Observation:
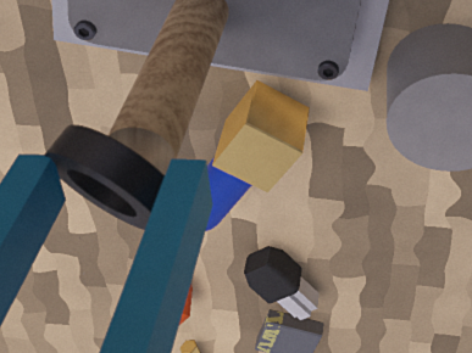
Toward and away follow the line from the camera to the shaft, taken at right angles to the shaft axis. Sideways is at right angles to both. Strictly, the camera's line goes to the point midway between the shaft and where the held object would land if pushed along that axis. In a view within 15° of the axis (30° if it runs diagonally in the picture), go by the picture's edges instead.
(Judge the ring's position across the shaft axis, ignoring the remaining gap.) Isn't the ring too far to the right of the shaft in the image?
No
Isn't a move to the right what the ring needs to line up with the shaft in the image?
Yes
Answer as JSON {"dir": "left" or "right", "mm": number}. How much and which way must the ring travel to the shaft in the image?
{"dir": "right", "mm": 2.3}
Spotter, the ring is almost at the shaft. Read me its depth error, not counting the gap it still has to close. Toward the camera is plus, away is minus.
+4.5 mm
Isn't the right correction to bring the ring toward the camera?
No
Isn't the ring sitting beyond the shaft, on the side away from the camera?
No
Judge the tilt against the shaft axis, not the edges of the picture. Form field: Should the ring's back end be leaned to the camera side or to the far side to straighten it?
The back end should be leaned 26° to the camera side.
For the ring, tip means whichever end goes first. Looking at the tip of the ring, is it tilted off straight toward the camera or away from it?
Toward
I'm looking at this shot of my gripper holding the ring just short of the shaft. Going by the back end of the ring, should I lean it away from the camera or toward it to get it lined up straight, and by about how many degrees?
Toward the camera, 26°
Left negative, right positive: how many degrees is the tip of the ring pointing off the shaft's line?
12°
